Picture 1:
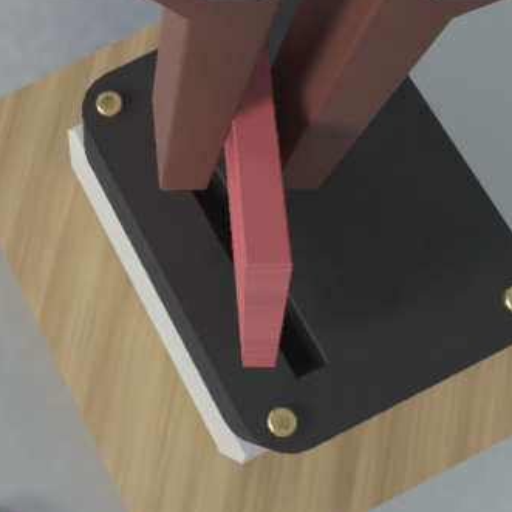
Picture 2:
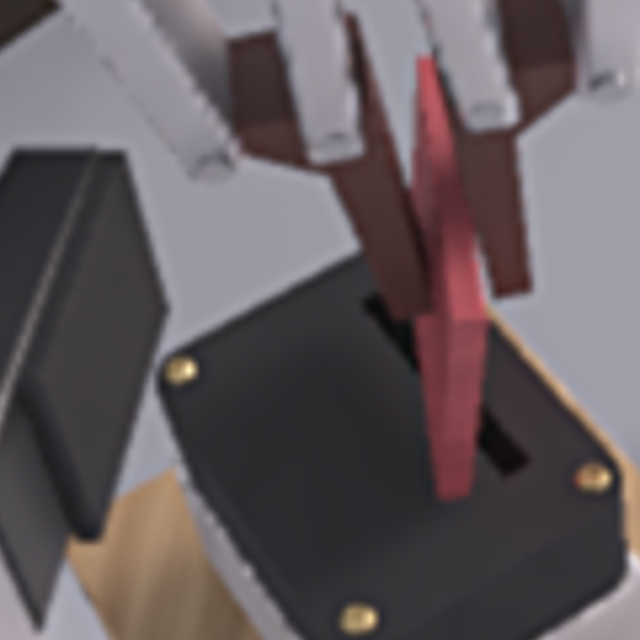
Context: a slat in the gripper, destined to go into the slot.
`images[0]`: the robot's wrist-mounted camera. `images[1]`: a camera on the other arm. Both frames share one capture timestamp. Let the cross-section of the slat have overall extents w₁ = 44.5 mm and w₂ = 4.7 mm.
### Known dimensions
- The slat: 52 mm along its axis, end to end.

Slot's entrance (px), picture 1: [240, 243]
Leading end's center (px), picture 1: [246, 227]
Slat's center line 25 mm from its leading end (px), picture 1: [247, 168]
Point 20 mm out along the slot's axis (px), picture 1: [261, 223]
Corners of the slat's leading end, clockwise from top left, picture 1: [221, 106], [249, 104], [274, 366], [243, 367]
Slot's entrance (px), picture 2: [440, 378]
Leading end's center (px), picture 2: [436, 372]
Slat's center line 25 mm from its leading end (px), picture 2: [442, 289]
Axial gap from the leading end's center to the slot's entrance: 4.2 mm
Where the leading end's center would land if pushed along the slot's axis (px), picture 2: [439, 388]
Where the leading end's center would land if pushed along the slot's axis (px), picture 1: [242, 232]
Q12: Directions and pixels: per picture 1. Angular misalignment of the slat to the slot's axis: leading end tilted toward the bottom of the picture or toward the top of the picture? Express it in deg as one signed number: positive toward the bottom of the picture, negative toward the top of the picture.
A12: 10
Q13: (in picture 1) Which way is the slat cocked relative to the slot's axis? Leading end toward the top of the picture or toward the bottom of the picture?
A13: Down
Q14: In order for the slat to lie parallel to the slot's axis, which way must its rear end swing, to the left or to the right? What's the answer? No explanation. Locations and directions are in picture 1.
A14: Right
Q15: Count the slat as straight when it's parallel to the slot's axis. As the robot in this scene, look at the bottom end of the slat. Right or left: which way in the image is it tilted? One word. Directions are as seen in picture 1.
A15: right
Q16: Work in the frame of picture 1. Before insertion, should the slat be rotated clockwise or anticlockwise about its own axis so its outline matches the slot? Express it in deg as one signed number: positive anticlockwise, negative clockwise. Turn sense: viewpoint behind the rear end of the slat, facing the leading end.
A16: 26
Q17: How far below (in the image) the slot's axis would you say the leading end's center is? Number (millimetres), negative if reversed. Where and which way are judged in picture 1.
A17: -2.0
